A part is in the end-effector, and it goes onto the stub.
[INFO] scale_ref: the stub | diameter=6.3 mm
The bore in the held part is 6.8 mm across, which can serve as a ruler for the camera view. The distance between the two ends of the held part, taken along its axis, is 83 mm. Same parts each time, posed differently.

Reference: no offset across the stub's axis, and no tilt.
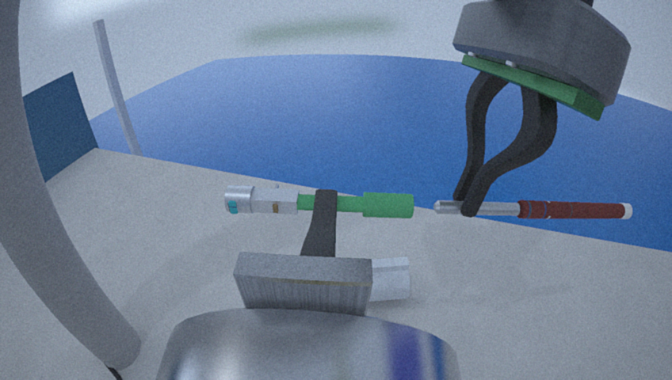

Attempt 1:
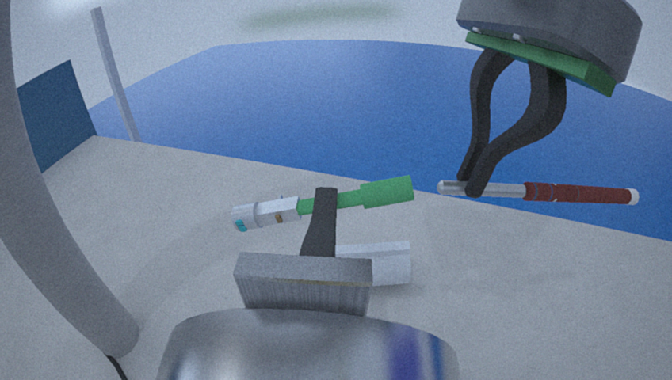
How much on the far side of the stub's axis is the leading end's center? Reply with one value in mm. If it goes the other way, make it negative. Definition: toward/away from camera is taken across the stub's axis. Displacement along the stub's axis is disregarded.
-1.7
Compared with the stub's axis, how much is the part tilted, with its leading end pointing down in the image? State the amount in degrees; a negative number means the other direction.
-13
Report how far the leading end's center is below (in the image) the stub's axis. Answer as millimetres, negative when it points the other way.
0.6
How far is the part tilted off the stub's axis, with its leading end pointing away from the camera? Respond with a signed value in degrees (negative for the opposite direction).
-11
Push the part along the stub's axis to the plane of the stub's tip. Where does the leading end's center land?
(439, 188)
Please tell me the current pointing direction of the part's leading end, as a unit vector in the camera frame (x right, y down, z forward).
[0.96, -0.18, -0.20]

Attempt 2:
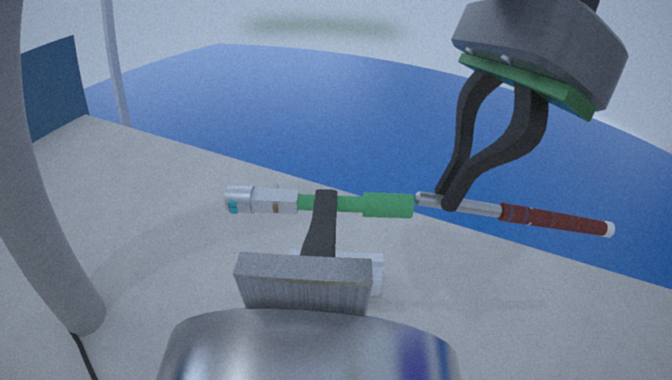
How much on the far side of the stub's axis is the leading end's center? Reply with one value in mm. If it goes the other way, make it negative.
0.5
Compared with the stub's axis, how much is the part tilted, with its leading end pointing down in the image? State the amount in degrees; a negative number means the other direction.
-7
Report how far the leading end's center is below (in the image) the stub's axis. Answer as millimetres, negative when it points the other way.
4.1
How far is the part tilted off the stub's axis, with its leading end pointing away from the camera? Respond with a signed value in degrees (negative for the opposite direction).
-3
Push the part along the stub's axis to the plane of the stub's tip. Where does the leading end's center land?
(413, 206)
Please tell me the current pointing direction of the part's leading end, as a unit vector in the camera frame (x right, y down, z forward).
[1.00, 0.04, -0.01]

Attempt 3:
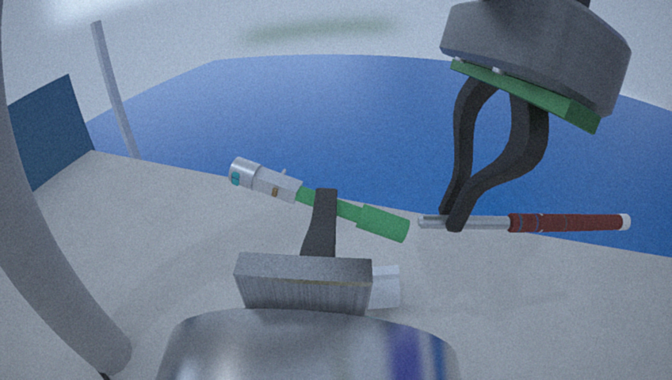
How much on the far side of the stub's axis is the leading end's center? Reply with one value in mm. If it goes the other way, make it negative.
4.1
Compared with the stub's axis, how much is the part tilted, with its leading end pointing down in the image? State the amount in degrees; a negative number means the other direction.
18
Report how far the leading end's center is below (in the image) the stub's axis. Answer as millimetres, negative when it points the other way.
4.6
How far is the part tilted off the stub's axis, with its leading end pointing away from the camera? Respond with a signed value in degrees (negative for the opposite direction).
-1
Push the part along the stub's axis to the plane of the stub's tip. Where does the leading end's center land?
(415, 231)
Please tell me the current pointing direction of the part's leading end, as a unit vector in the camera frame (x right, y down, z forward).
[0.94, 0.34, -0.07]

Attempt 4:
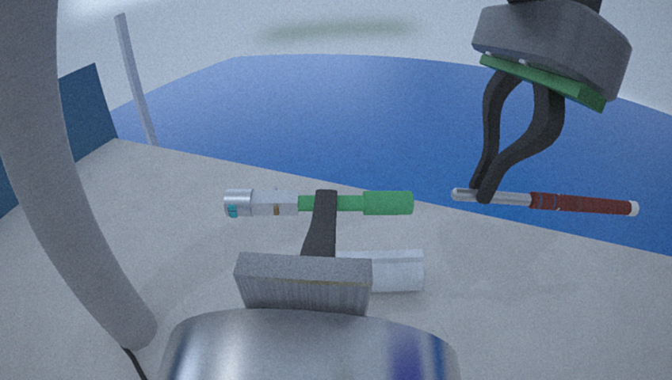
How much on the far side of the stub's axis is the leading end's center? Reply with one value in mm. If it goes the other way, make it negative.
-7.1
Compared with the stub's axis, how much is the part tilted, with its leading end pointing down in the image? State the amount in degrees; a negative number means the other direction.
-4
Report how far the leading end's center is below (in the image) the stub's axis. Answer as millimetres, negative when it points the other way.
5.7
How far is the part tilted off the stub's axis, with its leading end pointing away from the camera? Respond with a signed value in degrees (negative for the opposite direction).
6
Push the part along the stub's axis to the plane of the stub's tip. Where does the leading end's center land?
(455, 206)
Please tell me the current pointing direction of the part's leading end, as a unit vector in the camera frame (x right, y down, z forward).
[1.00, 0.00, 0.04]

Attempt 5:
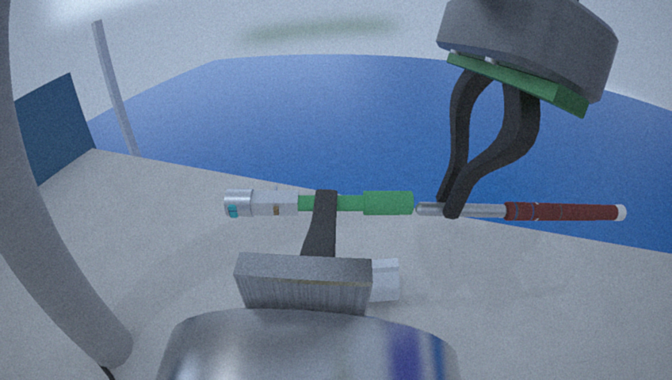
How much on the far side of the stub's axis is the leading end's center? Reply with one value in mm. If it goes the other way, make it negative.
3.1
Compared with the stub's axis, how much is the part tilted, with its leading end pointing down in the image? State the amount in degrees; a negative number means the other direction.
-2
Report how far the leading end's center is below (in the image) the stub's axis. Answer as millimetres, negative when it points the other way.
-2.6
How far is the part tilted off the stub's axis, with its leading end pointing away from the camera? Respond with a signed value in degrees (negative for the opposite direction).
2
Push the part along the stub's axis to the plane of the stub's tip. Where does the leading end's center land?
(414, 202)
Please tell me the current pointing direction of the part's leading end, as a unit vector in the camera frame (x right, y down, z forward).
[1.00, 0.00, 0.03]

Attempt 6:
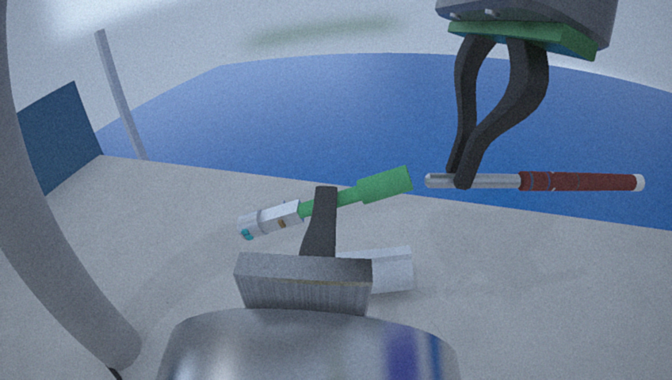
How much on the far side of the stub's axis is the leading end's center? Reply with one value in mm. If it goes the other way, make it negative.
0.5
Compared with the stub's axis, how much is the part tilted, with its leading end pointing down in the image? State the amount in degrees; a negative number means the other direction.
-17
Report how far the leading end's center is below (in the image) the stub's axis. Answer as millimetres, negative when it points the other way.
-1.4
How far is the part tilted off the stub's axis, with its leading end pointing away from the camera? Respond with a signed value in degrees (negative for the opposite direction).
-13
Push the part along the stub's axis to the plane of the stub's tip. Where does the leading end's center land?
(424, 177)
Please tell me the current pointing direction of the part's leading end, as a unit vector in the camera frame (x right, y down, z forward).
[0.92, -0.29, -0.27]

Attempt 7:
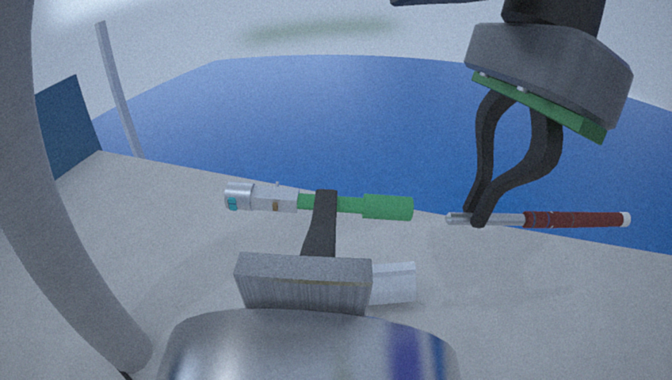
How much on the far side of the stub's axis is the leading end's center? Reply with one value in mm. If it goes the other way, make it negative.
-7.1
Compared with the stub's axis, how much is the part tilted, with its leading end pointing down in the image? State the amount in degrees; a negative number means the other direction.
2
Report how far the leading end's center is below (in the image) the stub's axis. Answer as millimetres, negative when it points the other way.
-3.9
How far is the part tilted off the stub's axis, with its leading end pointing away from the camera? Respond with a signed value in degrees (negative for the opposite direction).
1
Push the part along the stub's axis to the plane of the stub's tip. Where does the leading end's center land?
(451, 210)
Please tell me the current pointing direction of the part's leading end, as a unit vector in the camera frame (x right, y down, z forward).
[1.00, 0.08, 0.00]
